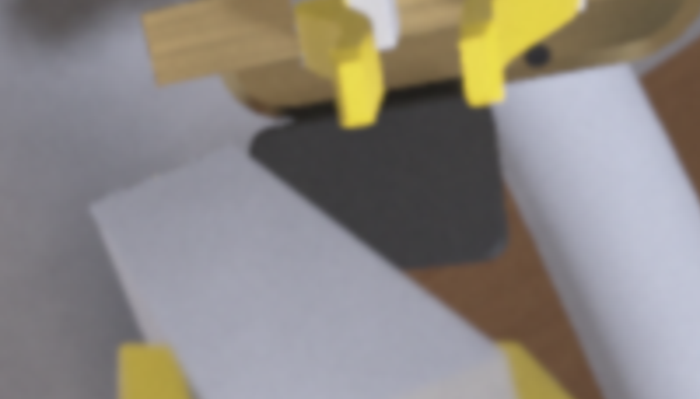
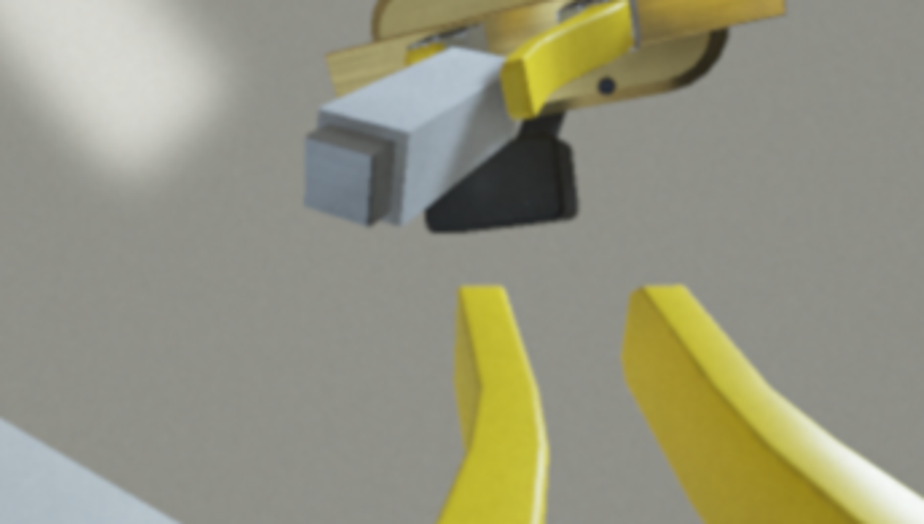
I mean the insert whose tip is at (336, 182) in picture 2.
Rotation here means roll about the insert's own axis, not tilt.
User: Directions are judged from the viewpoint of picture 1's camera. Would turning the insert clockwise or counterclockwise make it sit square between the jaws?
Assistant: clockwise
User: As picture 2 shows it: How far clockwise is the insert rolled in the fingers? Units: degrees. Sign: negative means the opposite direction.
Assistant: 21
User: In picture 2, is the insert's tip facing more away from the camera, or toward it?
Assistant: toward
